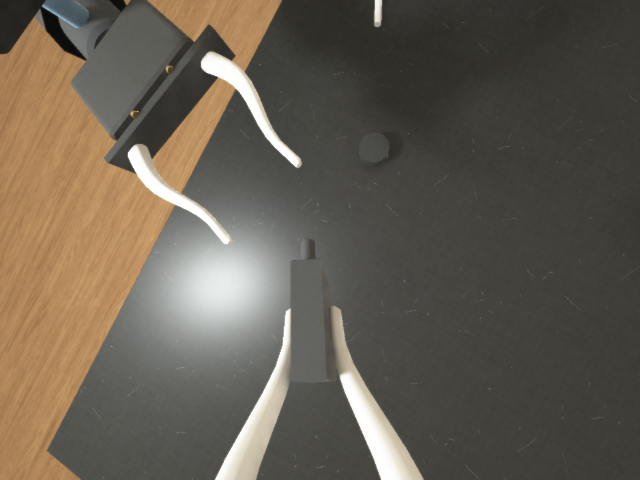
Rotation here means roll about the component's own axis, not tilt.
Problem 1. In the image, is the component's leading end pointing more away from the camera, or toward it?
away

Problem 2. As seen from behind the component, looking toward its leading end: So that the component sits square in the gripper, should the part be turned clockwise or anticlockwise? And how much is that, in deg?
clockwise, 7 degrees
